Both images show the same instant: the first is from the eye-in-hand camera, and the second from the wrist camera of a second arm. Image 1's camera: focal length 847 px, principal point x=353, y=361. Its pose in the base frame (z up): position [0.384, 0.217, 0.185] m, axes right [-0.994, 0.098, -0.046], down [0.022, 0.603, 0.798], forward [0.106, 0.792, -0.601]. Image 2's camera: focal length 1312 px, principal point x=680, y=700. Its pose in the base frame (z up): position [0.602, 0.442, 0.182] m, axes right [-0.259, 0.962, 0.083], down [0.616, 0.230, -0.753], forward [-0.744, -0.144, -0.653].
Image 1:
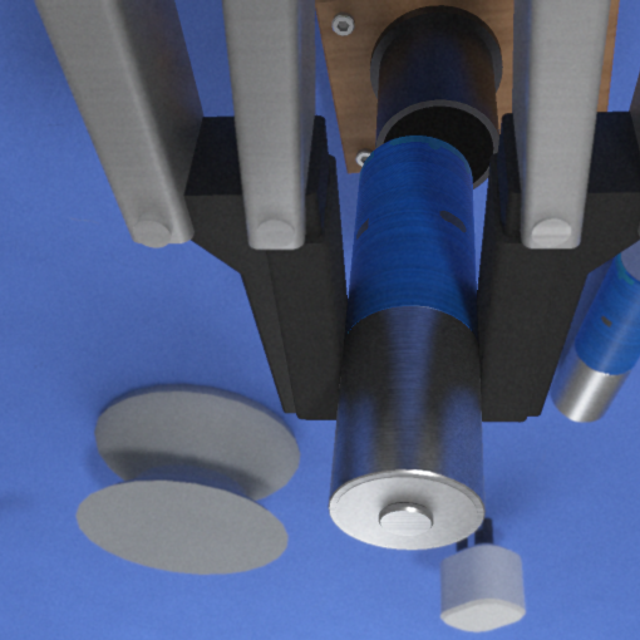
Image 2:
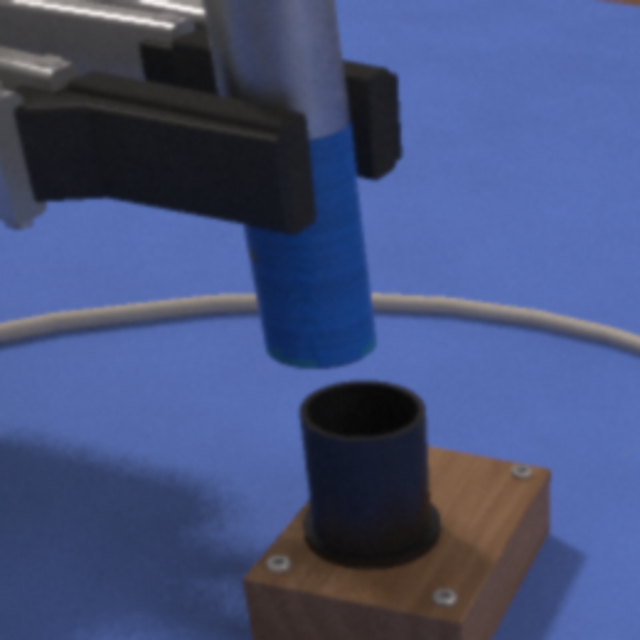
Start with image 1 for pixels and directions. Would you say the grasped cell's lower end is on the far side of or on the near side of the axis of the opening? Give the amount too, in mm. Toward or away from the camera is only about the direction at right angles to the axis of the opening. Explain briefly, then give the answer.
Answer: Image 1: leading end at x=415, y=181, opening at x=437, y=152
Image 2: leading end at x=322, y=345, opening at x=363, y=409
Let g be the gap along the axis, d the offset away from image 1's camera, and s the offset to the right in image 1
s ≈ -4.3 mm
In image 1 it looks 5.1 mm out along the axis: 0.63 g + 0.78 d + 0.01 s = 5.1
In image 2 it looks 12.3 mm out along the axis: 0.88 g - 0.23 d + 0.42 s = 12.3
Solving: g = 14.7 mm, d = -5.2 mm
Answer: near side, 5.2 mm
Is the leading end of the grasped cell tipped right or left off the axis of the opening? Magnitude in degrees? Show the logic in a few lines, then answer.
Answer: Leading end at x=415, y=181
50 mm back along its center line: x=409, y=395
If it were straight, that would be at x=414, y=404
The difference has a component of 4.9 px left
At about 6.7 px/mm, that's 4.9 / 6.7 = 0.7 mm
Its rear end leans asin(0.7 / 50) = 1° that way, so its leading end points right
Answer: right, 1°
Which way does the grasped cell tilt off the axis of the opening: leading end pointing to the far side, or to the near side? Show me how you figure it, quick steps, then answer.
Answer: Leading end at x=415, y=181
50 mm back along its center line: x=409, y=395
If it were straight, that would be at x=414, y=404
The difference has a component of 8.2 px to the near side
At about 3.79 px/mm, that's 8.2 / 3.79 = 2.2 mm
Its rear end leans asin(2.2 / 50) = 3° that way, so its leading end points to the far side
Answer: far side
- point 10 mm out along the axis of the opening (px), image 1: x=438, y=186
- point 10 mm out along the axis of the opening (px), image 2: x=359, y=363
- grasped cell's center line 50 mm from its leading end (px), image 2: x=279, y=68
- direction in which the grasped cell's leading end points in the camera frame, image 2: [-0.04, 0.75, 0.66]
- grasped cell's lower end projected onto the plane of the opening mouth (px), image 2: x=329, y=413
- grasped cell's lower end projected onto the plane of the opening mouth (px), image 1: x=415, y=131
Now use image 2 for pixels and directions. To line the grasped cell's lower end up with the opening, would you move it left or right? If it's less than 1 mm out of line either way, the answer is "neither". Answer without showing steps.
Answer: right
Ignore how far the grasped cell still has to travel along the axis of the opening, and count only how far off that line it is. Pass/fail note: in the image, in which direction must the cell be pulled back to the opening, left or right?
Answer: Right
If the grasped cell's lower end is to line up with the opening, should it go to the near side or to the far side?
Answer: far side
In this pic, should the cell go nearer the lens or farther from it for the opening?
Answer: Farther
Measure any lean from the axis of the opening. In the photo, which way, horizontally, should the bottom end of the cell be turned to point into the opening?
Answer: Left
